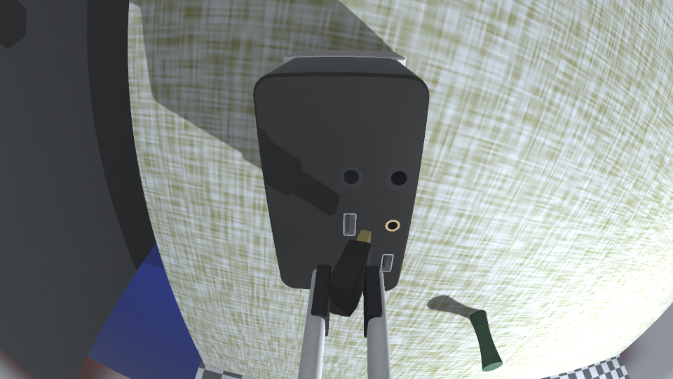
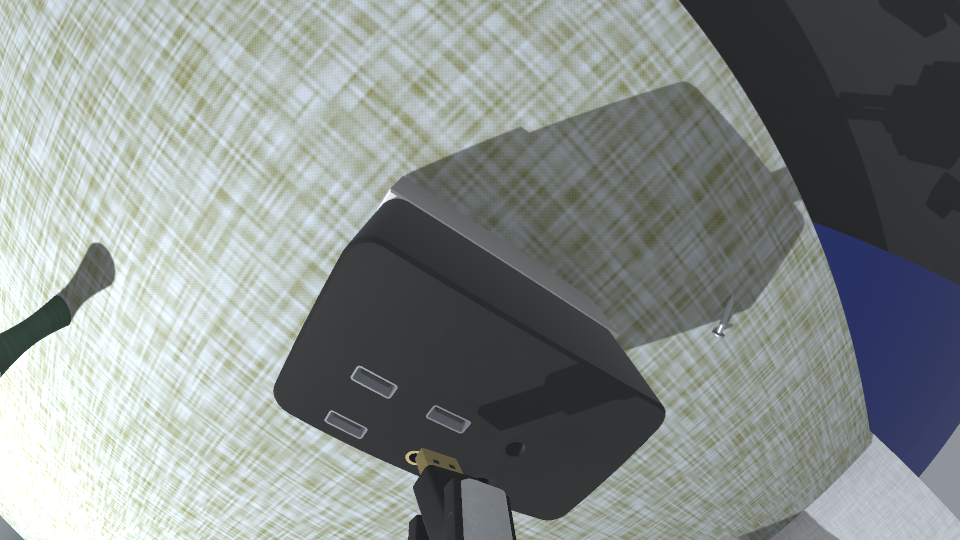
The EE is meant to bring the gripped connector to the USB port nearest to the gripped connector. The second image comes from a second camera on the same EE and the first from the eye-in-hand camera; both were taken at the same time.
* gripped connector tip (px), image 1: (365, 241)
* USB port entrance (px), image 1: (349, 224)
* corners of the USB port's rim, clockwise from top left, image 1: (344, 214), (355, 214), (354, 234), (344, 234)
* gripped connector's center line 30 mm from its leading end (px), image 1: (346, 286)
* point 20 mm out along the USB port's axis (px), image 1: (349, 254)
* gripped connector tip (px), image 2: (435, 458)
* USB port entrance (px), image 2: (448, 419)
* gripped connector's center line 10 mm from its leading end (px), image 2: (444, 479)
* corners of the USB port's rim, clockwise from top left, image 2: (435, 406), (469, 422), (461, 432), (427, 416)
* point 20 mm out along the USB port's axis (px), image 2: (449, 466)
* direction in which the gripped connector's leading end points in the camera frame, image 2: [-0.32, -0.18, 0.93]
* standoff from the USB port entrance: 1.13 cm
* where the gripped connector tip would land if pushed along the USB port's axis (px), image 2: (436, 433)
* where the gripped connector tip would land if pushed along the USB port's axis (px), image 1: (364, 225)
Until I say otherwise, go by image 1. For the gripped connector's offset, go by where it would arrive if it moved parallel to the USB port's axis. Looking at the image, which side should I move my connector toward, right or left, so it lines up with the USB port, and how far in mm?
Left, 7.0 mm
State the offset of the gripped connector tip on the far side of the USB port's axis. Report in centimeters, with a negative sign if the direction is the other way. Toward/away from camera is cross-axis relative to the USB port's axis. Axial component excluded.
0.05
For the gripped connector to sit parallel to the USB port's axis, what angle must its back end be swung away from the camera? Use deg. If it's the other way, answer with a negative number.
8.9
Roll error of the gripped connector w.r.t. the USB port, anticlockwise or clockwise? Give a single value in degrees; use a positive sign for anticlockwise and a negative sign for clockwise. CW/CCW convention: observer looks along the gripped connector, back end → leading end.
0.5
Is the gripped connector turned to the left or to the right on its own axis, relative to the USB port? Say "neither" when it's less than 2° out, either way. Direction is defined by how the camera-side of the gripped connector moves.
neither
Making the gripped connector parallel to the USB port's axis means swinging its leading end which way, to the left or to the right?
left
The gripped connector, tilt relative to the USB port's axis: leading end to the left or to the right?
right
